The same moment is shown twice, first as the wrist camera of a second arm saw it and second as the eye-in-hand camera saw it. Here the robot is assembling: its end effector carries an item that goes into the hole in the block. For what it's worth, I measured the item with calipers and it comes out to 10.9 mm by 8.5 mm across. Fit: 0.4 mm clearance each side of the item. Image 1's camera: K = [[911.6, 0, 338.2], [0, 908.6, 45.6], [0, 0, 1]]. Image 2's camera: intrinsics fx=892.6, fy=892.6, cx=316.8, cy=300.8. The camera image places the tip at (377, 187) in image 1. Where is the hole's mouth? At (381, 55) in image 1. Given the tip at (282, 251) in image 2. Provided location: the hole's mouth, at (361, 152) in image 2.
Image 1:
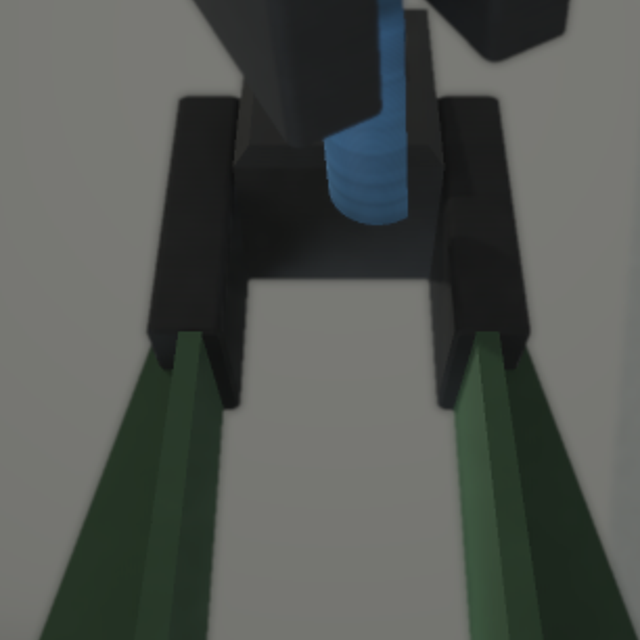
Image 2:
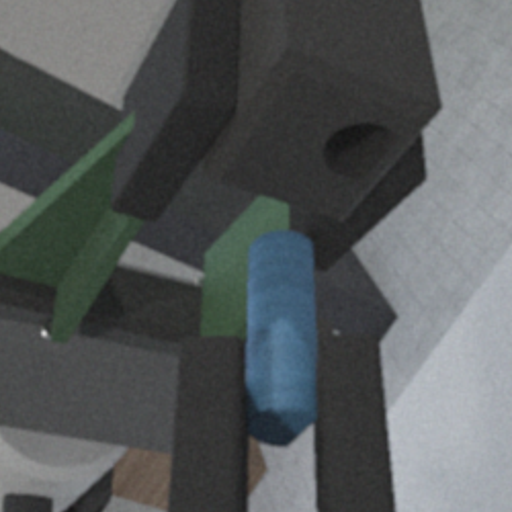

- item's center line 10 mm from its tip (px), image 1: (374, 126)
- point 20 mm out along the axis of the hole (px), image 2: (375, 261)
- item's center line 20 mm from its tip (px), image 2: (283, 351)
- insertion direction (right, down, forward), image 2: [-0.06, -0.83, 0.56]
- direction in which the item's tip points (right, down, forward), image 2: [-0.04, -0.78, 0.62]
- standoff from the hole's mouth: 3 mm
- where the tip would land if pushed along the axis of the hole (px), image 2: (281, 238)
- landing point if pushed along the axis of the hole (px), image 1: (377, 201)
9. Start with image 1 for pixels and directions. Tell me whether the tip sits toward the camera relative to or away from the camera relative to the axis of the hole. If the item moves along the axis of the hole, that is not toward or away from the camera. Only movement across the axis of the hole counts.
toward
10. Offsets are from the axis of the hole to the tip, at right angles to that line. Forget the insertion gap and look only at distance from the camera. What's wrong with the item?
Too close to the camera.
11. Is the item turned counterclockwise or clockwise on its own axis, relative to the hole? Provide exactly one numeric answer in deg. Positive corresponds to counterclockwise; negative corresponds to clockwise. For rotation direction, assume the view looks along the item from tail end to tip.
0
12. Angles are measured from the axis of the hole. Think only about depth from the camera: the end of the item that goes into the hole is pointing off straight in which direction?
Toward the camera
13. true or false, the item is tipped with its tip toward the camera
true
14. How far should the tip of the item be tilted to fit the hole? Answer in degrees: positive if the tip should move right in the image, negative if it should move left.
-4°
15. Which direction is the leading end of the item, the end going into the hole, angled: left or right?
right
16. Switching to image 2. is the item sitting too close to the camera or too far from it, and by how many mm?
too far from the camera, 19 mm
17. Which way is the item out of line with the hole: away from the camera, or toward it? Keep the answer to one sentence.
It is out of line away from the camera.
